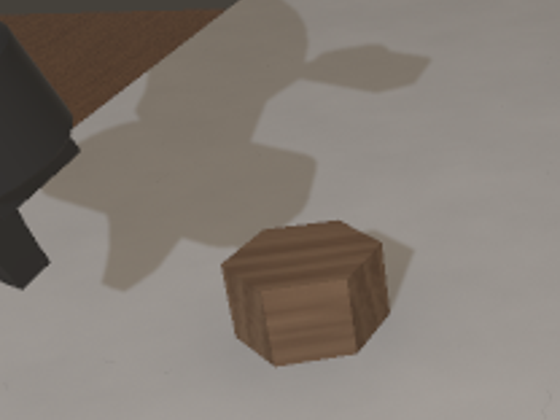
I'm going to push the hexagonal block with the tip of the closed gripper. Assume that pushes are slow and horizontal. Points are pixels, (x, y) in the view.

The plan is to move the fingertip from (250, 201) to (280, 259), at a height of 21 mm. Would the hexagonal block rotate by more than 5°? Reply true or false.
true
